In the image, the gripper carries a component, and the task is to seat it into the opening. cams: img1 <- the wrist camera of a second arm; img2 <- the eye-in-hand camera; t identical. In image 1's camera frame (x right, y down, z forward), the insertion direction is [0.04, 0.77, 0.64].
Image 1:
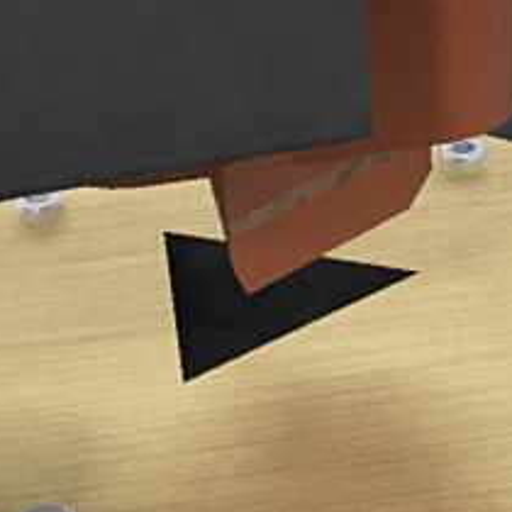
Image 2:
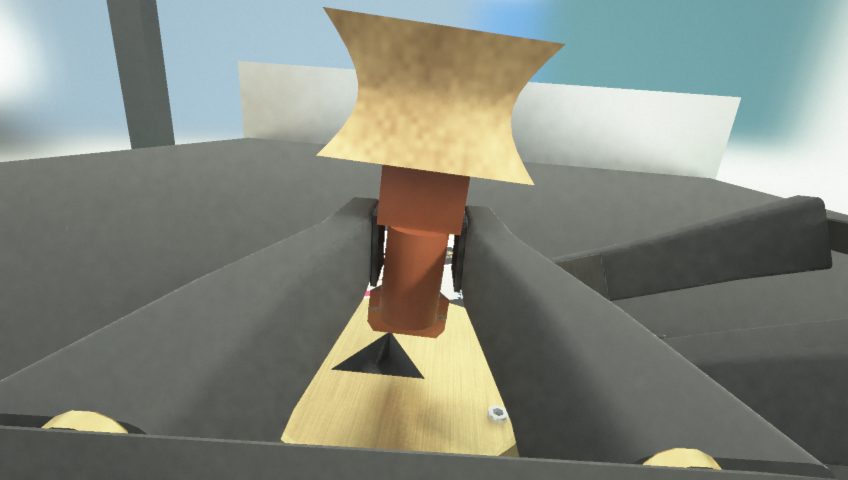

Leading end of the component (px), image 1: (291, 226)
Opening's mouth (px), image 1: (256, 292)
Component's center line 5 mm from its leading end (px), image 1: (287, 179)
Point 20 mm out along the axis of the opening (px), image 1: (235, 104)
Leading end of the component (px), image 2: (405, 325)
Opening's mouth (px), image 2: (382, 357)
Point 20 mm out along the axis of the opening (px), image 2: (384, 301)
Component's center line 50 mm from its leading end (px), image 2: (426, 168)
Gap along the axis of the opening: 11 mm
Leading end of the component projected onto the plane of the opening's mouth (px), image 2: (404, 353)
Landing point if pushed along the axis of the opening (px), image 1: (300, 323)
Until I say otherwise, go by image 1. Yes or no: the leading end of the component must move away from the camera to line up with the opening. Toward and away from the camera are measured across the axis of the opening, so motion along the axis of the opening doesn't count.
Yes
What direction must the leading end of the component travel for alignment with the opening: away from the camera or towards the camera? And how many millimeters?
Away, 6 mm
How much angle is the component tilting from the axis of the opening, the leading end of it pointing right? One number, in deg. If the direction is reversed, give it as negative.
0
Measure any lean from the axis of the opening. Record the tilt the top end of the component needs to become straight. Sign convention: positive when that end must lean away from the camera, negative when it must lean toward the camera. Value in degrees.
3°
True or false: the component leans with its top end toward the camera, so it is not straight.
True
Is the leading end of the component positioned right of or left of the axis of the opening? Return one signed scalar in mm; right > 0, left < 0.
4
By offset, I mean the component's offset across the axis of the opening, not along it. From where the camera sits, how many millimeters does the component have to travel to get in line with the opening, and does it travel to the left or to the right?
4 mm, to the left
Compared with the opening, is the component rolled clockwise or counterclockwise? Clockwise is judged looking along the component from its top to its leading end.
Counterclockwise
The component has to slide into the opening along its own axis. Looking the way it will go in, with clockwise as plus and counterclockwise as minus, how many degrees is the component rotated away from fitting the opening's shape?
-3°
